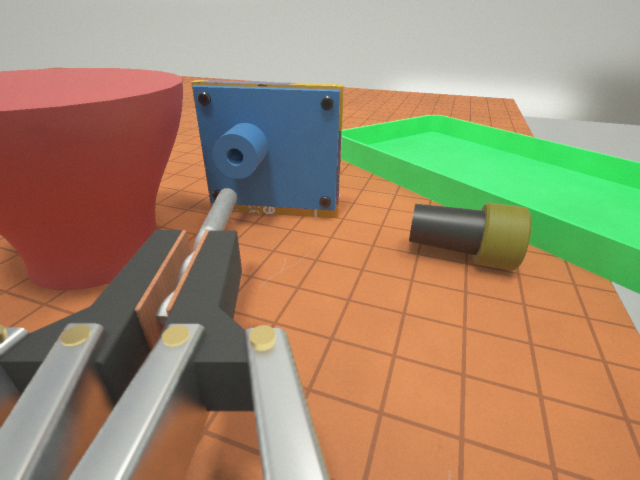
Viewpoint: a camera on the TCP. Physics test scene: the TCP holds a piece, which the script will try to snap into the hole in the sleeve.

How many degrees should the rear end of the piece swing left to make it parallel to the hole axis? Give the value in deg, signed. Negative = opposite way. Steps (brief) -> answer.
Leading end at [228, 195]
20 mm back along its center line: [215, 222]
If it were straight, that would be at [208, 220]
The difference has a component of 6.9 px right
At about 2.95 px/mm, that's 6.9 / 2.95 = 2.3 mm
Its rear end leans asin(2.3 / 20) = 7° that way, so its leading end points left
So: 7
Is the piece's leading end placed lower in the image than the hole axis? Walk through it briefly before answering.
Leading end at [228, 195], hole at [234, 157]
Gap along the axis ≈ 35.8 mm
Pushed straight in, it lands at [253, 163]
Its miss has a component of 6.1 px down in the image
Scale that way ≈ 2.13 px/mm
Offset = 6.1 / 2.13 = 2.9 mm
So: yes
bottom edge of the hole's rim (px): [235, 164]
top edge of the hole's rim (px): [233, 149]
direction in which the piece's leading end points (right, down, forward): [-0.01, -0.53, 0.85]
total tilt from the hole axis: 7 degrees
